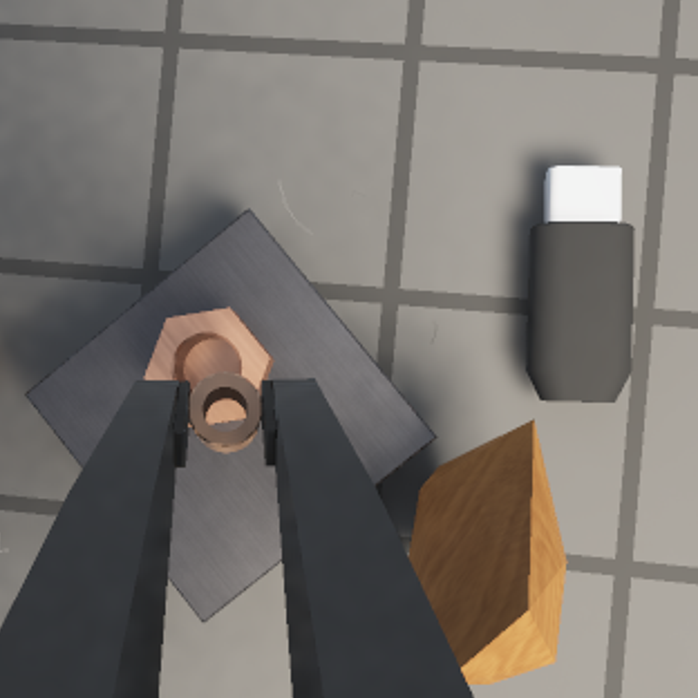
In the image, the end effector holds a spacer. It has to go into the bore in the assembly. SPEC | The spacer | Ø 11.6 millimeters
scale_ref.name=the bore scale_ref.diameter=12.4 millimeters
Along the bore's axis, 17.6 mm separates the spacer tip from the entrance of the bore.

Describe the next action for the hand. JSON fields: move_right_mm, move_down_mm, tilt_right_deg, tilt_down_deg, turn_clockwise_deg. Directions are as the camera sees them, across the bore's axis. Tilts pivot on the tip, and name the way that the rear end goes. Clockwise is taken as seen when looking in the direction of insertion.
{"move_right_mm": -5.9, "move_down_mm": -9.3, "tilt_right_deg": -6, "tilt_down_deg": 5, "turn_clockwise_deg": 0}
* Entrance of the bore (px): [206, 368]
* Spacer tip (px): [226, 418]
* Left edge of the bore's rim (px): [174, 368]
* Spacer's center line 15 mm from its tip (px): [225, 412]
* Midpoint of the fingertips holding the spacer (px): [225, 396]
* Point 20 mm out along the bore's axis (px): [190, 364]
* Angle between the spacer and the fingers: 26.1 degrees
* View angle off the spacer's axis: 4.2 degrees
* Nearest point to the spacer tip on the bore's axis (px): [192, 364]
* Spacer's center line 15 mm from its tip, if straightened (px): [214, 420]
